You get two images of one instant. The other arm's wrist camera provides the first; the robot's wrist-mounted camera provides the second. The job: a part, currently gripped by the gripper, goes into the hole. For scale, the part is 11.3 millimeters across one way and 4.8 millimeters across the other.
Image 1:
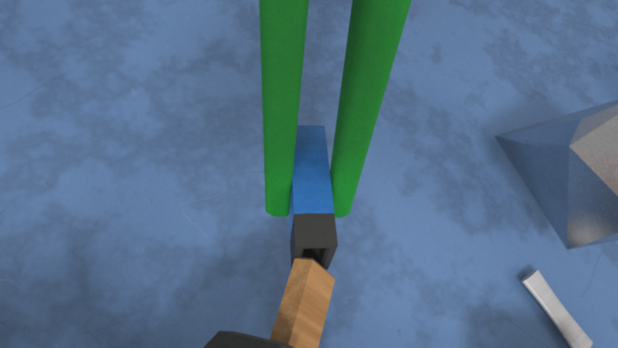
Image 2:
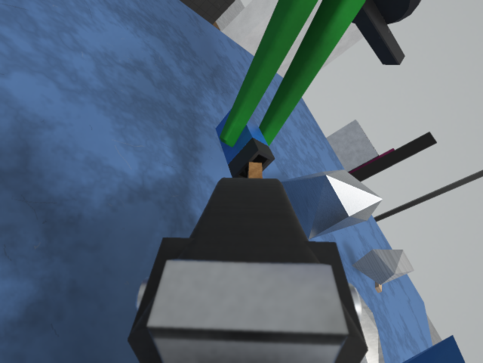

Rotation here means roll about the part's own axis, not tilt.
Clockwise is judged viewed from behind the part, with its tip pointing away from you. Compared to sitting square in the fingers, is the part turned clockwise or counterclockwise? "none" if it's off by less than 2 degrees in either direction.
Clockwise
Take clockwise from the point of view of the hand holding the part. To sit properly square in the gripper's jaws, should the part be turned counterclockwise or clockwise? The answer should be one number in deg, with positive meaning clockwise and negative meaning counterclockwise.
-4
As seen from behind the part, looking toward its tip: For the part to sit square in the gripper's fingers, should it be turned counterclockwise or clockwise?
Counterclockwise
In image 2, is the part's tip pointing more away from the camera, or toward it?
Away
